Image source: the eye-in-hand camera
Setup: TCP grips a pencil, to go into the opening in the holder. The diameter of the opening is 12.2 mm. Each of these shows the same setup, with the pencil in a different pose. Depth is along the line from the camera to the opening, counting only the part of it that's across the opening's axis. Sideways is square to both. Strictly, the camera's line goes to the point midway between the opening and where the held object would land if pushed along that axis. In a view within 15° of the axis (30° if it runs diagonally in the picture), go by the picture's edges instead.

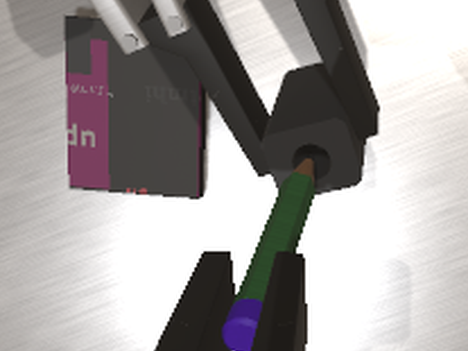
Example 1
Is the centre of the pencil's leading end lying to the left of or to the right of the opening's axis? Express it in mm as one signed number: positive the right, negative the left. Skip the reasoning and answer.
-0.7

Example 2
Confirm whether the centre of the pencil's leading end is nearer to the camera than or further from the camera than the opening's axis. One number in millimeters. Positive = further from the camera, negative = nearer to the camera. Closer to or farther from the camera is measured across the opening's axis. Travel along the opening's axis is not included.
-2.9
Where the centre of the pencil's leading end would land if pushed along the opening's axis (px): (311, 153)
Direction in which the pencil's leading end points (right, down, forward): [0.06, -0.56, 0.83]

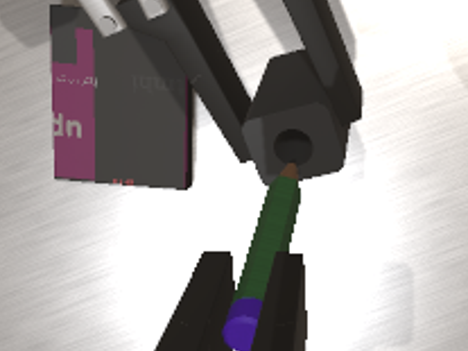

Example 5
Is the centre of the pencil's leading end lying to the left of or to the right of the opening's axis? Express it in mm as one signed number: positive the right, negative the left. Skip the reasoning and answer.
1.0

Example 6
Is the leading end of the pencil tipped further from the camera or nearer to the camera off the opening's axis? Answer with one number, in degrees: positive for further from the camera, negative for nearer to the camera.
1

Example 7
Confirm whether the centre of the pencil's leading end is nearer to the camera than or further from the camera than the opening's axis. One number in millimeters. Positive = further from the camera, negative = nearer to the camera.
3.9
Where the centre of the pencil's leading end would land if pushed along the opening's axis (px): (293, 159)
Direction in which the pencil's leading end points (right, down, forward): [0.00, -0.55, 0.84]

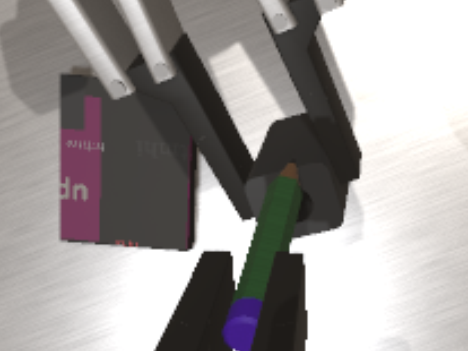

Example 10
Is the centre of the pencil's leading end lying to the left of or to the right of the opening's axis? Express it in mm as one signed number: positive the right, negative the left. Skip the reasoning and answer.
-4.1

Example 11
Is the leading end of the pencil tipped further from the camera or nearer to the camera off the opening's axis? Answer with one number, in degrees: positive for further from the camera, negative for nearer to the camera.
-3

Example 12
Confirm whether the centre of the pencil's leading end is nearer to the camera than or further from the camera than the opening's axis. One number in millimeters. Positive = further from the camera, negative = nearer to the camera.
-14.5
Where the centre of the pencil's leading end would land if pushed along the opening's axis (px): (293, 159)
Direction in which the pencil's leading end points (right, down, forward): [0.00, -0.55, 0.84]

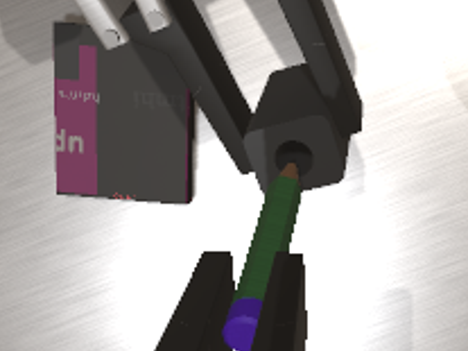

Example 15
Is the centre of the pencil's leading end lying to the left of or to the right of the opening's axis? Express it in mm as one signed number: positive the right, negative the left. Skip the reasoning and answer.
0.0

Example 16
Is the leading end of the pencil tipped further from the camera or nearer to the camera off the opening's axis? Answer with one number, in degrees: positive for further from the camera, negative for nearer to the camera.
0

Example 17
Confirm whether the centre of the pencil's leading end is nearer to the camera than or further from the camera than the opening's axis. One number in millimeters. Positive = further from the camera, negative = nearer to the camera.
0.0
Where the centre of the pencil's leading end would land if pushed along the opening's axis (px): (293, 159)
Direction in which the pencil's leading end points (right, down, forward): [0.00, -0.55, 0.84]

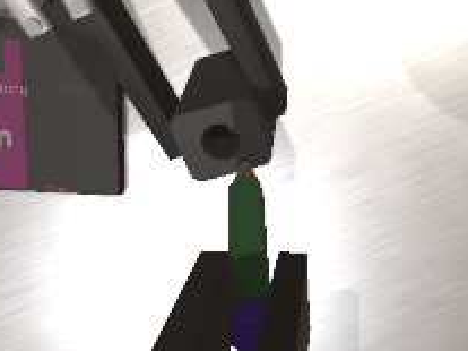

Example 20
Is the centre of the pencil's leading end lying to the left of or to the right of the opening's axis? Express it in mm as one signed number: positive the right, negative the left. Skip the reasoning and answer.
8.3
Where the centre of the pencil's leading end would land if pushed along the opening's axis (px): (248, 143)
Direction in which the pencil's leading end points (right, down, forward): [-0.17, -0.55, 0.82]

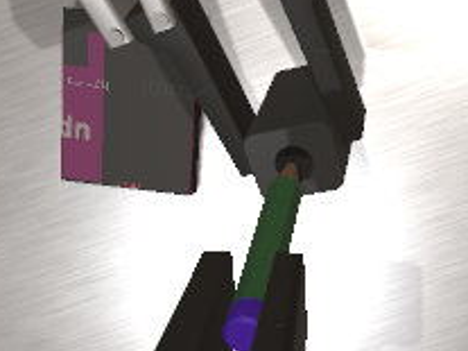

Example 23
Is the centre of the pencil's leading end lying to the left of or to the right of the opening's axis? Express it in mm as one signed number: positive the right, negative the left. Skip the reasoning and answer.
-0.4

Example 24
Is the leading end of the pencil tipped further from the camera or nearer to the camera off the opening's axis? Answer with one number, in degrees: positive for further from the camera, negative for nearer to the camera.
2

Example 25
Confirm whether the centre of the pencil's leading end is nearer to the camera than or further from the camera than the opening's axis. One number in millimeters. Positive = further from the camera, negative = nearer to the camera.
-1.4
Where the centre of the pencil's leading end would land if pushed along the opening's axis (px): (293, 159)
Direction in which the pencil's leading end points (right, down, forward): [0.00, -0.55, 0.84]

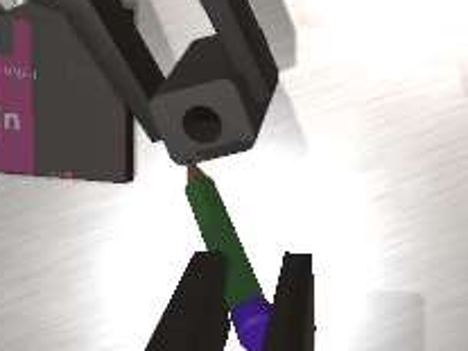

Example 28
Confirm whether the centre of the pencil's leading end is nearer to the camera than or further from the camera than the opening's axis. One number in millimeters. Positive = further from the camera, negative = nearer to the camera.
9.9
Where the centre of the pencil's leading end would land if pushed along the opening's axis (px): (191, 152)
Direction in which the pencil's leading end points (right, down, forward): [-0.35, -0.53, 0.77]

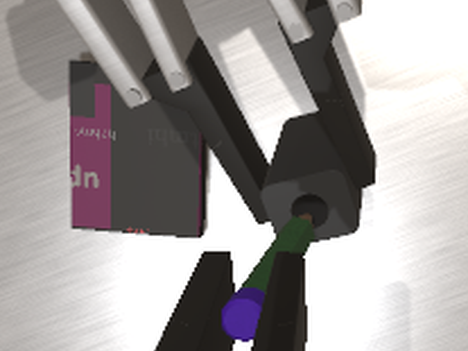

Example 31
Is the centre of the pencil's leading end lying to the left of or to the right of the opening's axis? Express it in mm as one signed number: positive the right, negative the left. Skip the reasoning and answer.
0.2

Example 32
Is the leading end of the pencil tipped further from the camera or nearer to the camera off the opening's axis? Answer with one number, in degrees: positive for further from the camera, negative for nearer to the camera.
12

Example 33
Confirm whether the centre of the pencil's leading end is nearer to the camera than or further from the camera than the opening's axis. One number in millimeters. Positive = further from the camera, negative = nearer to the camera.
0.3
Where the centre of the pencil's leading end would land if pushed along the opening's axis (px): (310, 212)
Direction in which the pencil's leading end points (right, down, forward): [0.04, -0.35, 0.94]
